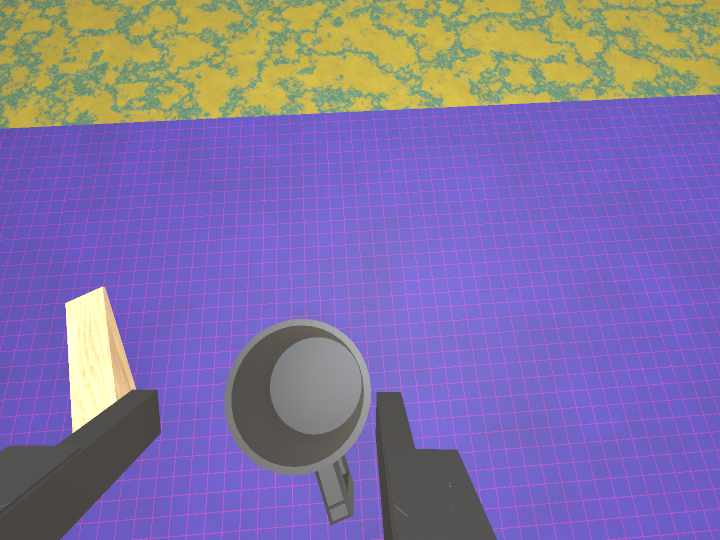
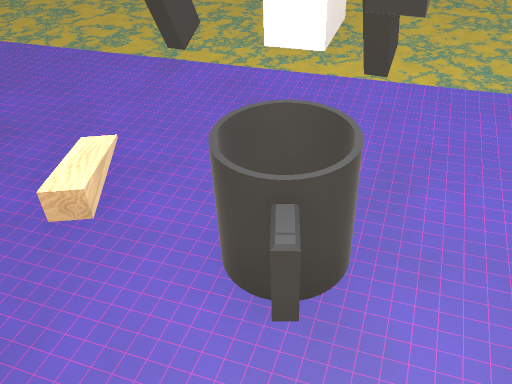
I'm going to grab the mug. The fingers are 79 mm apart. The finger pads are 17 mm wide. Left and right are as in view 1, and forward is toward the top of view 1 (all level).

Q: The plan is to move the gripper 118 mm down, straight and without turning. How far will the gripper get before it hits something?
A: About 95 mm

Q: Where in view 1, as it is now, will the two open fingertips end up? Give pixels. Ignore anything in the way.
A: [256, 388] and [366, 389]

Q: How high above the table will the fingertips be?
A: 4 mm

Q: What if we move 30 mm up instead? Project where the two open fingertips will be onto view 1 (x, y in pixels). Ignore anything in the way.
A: [94, 424] and [382, 427]

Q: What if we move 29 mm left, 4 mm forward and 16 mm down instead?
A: [114, 394] and [304, 396]

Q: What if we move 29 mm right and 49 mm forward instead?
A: [251, 281] and [443, 283]

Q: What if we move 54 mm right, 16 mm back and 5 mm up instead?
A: [303, 464] and [536, 466]

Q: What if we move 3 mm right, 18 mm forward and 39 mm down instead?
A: [219, 361] and [376, 363]

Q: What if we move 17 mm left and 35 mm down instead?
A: [168, 400] and [336, 402]

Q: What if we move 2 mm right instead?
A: [165, 410] and [381, 413]

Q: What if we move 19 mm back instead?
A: [150, 468] and [376, 470]
